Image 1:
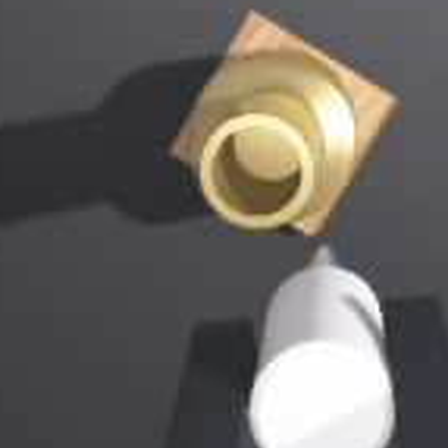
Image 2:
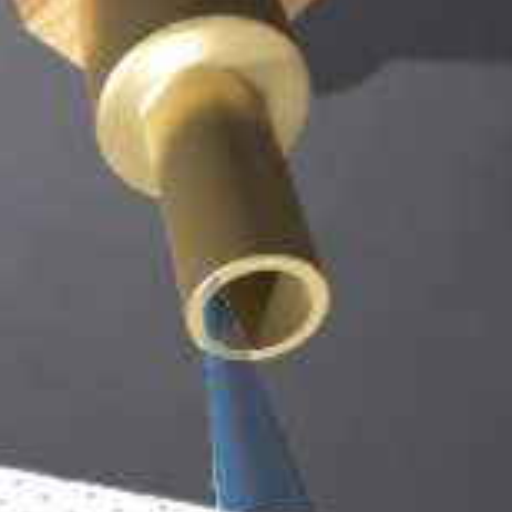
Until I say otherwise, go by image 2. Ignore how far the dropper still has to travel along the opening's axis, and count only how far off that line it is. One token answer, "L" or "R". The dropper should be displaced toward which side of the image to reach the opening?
R
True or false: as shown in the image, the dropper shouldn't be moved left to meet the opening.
True
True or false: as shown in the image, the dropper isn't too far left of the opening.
False
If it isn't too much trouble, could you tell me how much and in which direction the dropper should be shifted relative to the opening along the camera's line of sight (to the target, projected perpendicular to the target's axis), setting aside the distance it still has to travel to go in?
16.2 mm away from the camera
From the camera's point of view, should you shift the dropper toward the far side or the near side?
The far side
